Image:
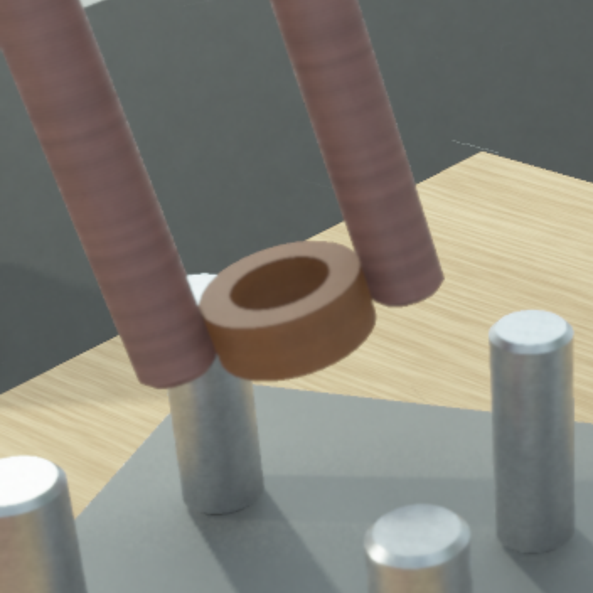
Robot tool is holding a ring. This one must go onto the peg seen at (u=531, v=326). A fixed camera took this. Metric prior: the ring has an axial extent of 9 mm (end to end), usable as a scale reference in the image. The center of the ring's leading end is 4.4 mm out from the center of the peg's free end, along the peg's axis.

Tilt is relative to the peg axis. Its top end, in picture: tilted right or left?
left
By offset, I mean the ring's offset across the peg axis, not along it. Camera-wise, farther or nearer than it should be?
Nearer
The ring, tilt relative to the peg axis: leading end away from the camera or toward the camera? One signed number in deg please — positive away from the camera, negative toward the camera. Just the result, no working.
2.4
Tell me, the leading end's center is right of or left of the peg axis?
left
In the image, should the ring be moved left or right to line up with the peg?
Right
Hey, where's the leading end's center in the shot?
(299, 336)
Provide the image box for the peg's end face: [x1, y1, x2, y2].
[495, 310, 566, 344]
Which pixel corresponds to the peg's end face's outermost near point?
(534, 344)
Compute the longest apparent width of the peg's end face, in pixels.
71 px
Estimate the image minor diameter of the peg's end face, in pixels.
34 px
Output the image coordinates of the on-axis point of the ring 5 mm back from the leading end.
(288, 306)
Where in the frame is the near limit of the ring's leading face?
(297, 379)
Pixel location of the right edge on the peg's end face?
(566, 324)
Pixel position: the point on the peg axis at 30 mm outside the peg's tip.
(527, 136)
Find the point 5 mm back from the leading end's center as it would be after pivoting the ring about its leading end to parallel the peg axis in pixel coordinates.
(295, 304)
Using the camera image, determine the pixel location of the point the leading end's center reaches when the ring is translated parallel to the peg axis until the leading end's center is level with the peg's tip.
(301, 364)
